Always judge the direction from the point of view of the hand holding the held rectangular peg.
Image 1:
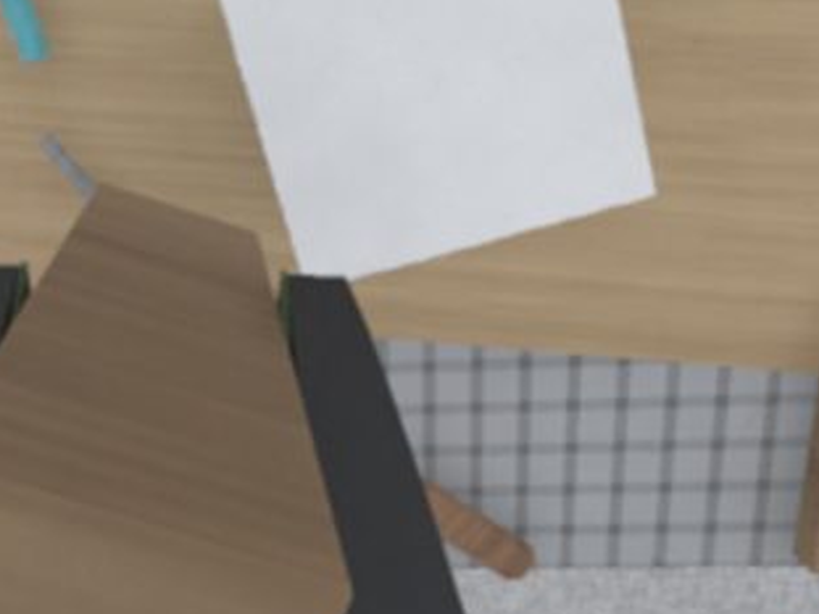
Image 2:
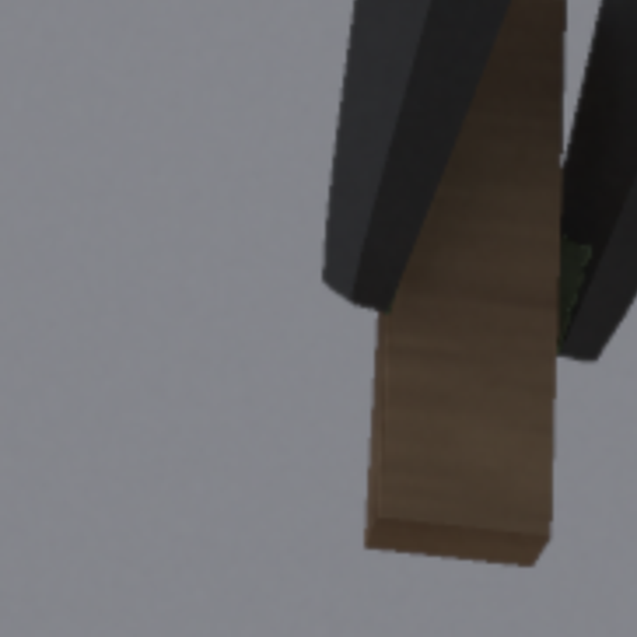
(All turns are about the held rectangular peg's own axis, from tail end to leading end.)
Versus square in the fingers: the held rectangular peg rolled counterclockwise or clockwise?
Clockwise
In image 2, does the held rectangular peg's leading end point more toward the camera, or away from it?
Toward
